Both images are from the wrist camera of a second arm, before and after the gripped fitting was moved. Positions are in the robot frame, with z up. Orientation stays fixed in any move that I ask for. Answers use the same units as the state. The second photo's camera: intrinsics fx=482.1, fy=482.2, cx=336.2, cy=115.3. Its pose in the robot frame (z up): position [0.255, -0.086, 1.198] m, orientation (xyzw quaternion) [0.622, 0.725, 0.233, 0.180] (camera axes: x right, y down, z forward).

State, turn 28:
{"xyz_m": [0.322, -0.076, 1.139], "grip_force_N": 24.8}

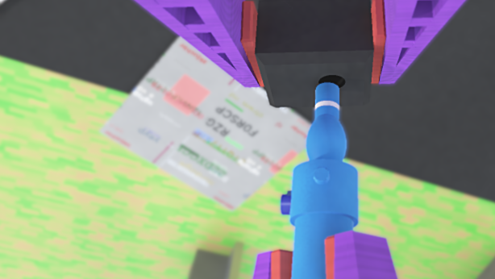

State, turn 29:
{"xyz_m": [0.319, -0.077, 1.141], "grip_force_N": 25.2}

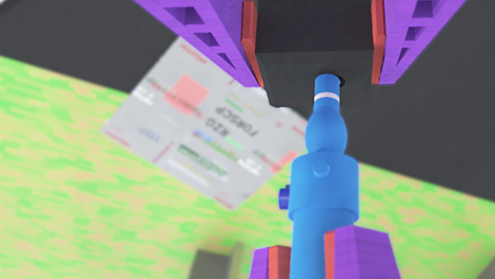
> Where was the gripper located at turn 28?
[0.322, -0.076, 1.139]

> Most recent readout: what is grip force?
25.2 N
